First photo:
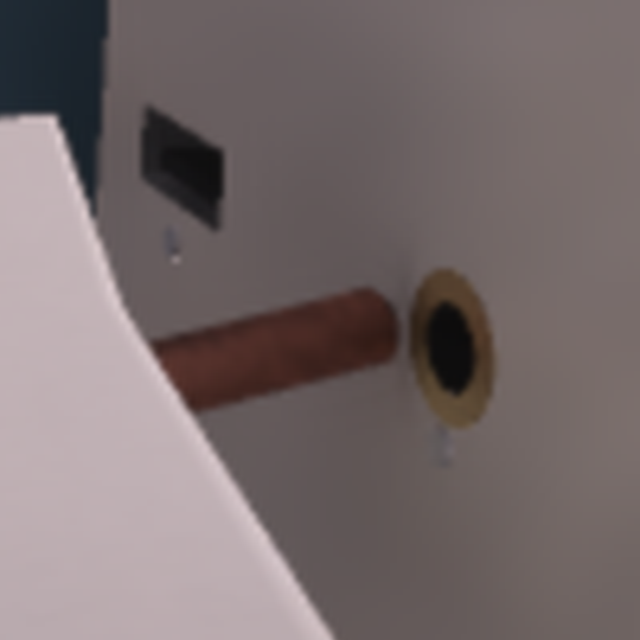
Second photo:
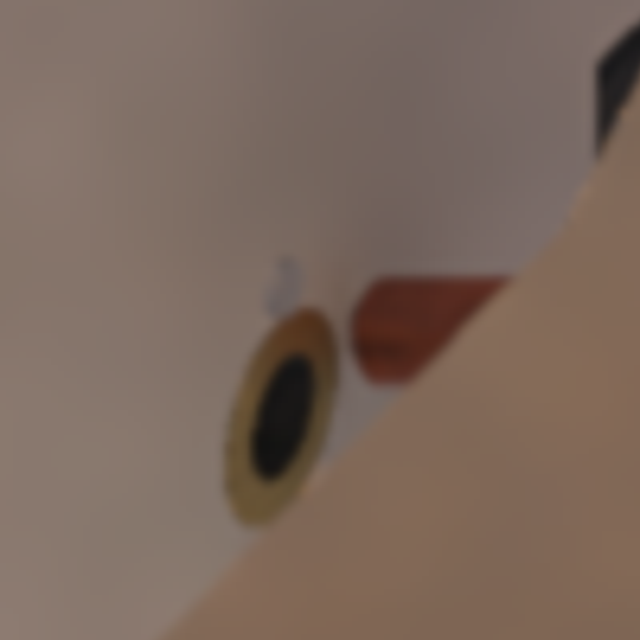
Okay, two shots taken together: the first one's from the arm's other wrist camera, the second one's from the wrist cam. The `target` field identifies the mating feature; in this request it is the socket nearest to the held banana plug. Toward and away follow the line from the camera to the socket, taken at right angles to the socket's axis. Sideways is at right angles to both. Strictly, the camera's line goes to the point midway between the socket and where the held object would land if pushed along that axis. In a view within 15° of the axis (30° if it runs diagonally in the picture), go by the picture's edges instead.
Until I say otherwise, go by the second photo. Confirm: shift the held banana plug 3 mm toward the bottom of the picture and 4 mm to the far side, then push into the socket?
Not yet. That move goes the wrong way. Swing the held banana plug's back end 9° toward the bottom of the picture and 6° to the far side, pivoting on its tip. Shift the held banana plug 3 mm toward the bottom of the picture and 4 mm to the near side. Then slide it straight in.
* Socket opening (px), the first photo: (451, 348)
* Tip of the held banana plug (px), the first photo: (386, 322)
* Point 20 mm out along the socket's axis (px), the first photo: (68, 370)
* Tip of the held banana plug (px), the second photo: (368, 330)
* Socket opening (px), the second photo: (282, 416)
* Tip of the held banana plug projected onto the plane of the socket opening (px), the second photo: (358, 328)
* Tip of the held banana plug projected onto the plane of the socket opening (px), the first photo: (394, 321)
